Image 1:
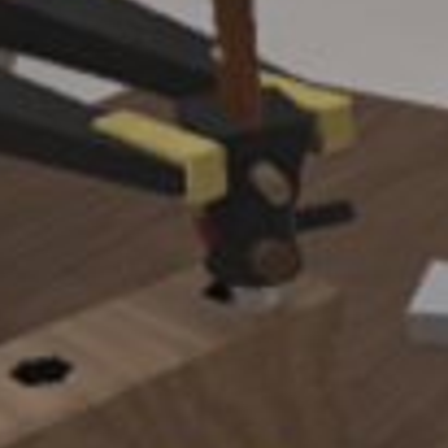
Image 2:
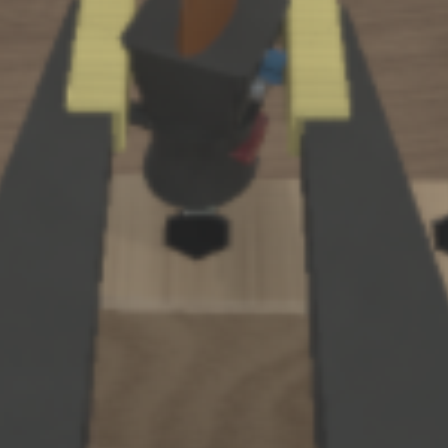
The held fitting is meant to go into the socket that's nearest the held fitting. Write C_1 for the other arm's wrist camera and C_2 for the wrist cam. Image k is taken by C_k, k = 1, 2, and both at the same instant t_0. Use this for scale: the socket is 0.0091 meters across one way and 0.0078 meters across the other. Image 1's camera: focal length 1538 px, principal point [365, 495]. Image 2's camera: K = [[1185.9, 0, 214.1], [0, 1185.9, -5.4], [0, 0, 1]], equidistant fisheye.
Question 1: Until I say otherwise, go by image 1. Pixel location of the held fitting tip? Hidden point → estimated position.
[257, 301]
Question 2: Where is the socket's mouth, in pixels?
[231, 289]
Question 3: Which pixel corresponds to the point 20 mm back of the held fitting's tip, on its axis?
[247, 181]
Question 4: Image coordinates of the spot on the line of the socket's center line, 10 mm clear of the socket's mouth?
[226, 231]
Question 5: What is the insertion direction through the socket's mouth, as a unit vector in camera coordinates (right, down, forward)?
[0.03, 0.83, 0.55]
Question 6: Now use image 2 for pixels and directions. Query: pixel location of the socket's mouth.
[197, 232]
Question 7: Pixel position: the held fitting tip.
[199, 195]
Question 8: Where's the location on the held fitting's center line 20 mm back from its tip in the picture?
[204, 86]
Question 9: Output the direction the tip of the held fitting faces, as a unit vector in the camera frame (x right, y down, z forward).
[-0.04, 0.79, 0.61]
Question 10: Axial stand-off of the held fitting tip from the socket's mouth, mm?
0 mm
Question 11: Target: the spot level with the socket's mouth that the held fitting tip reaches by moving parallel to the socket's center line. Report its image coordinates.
[199, 196]
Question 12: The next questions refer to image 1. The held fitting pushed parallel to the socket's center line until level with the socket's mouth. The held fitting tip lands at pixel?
[257, 302]
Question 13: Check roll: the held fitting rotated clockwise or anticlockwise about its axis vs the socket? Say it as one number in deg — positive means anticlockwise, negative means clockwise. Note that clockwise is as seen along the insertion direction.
-21
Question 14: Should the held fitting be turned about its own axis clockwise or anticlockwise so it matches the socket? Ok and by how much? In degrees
21° anticlockwise
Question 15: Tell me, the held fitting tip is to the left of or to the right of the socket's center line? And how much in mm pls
4 mm right
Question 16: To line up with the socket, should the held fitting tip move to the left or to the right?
left
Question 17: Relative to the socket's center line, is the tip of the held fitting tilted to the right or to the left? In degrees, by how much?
0°
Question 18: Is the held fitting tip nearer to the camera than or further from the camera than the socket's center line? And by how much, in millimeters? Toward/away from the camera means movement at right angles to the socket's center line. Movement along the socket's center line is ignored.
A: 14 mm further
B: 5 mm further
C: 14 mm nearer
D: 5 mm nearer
D
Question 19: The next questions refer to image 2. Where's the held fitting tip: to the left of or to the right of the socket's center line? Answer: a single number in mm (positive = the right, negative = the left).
0
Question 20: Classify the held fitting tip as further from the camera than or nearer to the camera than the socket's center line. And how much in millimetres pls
7 mm further
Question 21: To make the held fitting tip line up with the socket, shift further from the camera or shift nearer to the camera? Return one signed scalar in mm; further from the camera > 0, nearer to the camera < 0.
-7
